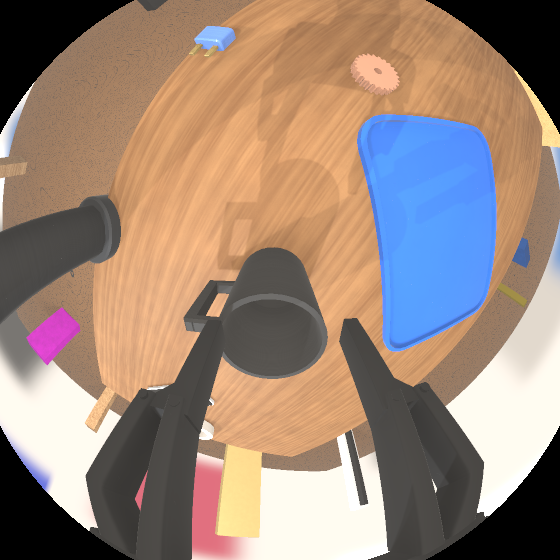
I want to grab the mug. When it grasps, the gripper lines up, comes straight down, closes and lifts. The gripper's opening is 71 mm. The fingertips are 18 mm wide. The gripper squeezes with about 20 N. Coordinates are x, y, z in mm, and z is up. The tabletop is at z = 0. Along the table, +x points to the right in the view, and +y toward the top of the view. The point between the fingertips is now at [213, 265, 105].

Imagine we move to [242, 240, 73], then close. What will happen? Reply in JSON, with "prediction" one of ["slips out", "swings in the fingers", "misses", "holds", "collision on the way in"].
{"prediction": "holds"}
